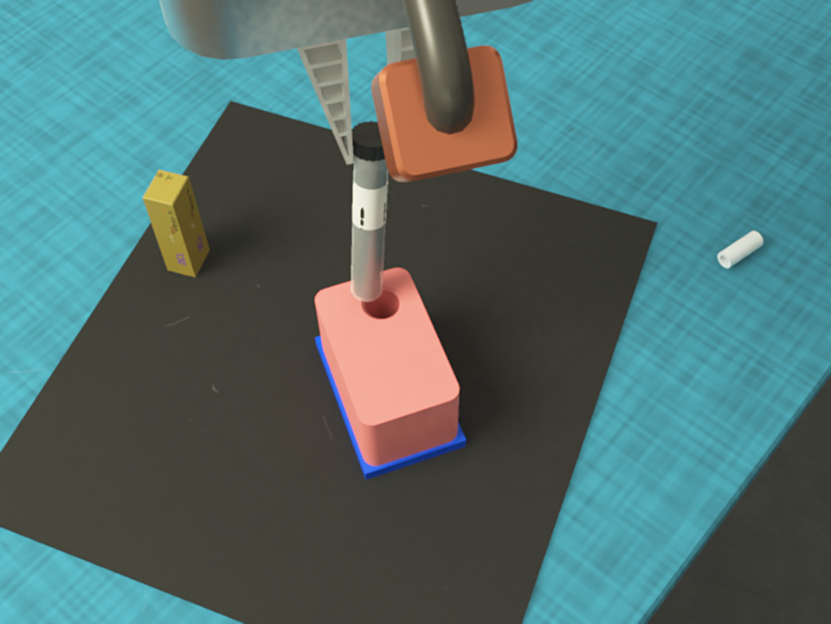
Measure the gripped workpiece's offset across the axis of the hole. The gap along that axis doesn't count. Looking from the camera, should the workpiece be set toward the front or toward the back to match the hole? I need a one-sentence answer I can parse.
It should be set toward the front.

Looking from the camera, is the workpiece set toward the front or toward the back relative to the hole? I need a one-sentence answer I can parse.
It is set toward the back.

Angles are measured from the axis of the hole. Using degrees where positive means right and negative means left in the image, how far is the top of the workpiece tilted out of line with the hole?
5.2°

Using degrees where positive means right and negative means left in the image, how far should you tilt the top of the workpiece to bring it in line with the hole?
-5.2°

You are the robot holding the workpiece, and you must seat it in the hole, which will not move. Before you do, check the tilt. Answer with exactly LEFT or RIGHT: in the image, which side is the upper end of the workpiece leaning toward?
RIGHT

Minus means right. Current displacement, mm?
7.3 mm

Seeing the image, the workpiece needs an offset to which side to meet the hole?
The right

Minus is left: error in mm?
-7.3 mm

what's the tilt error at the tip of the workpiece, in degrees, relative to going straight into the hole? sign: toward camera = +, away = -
+11.0°
